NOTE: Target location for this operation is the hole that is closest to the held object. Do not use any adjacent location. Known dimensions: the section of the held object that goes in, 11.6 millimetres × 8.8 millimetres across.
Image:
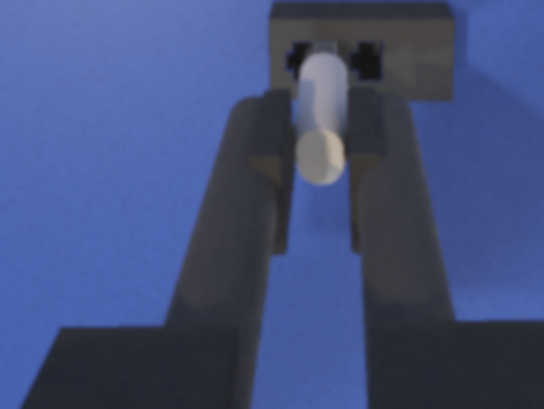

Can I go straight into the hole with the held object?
No. Shift the held object 5.8 mm to the left and 2.6 mm away from the viewer. Then guide it straight in.
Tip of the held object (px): (325, 59)
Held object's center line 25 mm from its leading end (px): (323, 95)
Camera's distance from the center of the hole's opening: 22.8 cm
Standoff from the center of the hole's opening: 3.2 mm
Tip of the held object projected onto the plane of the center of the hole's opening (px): (325, 54)
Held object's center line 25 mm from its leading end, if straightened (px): (323, 96)
